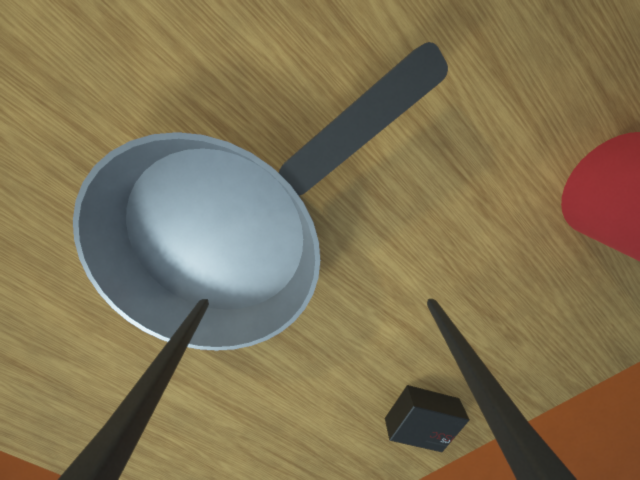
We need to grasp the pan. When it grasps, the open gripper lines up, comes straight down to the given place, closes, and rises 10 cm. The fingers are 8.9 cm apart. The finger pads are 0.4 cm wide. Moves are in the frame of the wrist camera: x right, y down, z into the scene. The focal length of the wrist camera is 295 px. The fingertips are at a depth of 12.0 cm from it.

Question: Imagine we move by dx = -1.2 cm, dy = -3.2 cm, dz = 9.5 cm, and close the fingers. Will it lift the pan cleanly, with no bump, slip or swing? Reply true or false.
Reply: false
